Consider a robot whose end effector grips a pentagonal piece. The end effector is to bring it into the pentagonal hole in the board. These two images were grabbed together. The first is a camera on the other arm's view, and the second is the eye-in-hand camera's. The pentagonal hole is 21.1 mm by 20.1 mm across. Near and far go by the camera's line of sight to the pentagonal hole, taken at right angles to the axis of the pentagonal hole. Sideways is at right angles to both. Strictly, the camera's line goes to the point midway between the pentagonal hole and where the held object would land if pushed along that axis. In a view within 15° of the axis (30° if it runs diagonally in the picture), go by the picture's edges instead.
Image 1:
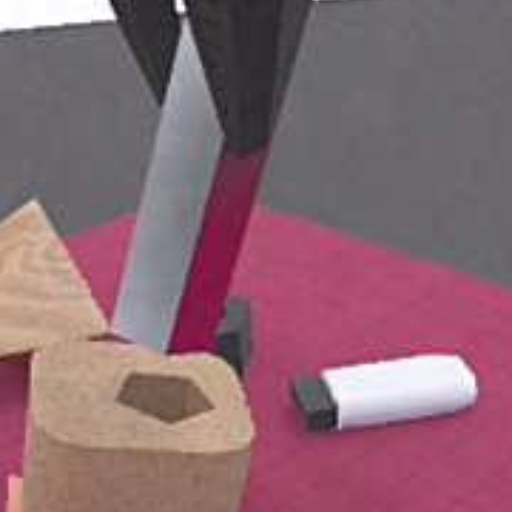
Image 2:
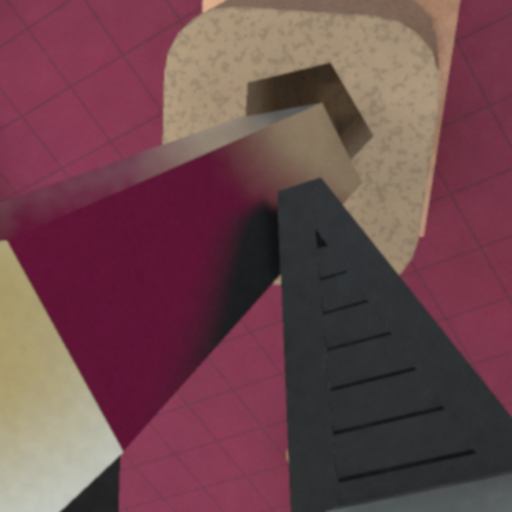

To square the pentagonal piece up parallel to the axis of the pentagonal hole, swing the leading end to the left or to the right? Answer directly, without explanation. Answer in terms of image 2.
Left
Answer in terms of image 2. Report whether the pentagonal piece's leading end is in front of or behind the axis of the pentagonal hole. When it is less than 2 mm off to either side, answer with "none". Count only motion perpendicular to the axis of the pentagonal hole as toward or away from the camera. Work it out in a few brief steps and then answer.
Image 2: leading end at [288, 170], pentagonal hole at [301, 129]
Image 1: leading end at [159, 336], pentagonal hole at [164, 395]
Let g be the gap along the axis, d the offset away from image 2's camera, and s the offset to the right in image 2
s ≈ 0.9 mm
In image 2 it looks 6.0 mm out along the axis: 0.26 g + 0.97 d - 0.01 s = 6.0
In image 1 it looks 11.5 mm out along the axis: 0.87 g + 0.08 d - 0.49 s = 11.5
Solving: g = 13.5 mm, d = 2.6 mm
=> Behind
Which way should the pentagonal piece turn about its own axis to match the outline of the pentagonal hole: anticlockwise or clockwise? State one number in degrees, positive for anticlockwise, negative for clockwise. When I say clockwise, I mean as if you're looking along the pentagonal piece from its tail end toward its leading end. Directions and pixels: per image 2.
2
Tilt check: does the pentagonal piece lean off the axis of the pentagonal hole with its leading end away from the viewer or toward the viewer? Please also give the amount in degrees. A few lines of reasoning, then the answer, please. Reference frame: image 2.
Leading end at [288, 170]
50 mm back along its center line: [171, 250]
If it were straight, that would be at [218, 317]
The difference has a component of 37.1 px toward the viewer
At about 9.54 px/mm, that's 37.1 / 9.54 = 3.9 mm
Its tail end leans asin(3.9 / 50) = 4° that way, so its leading end points away from the viewer
=> 4° away
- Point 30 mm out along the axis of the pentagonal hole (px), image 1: [186, 259]
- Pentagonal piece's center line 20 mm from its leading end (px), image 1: [185, 239]
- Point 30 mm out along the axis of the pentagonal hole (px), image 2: [273, 185]
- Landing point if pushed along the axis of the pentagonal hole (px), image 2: [299, 146]
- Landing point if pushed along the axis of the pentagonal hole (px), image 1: [150, 394]
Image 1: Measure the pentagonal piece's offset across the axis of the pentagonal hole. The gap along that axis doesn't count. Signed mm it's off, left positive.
2.8 mm
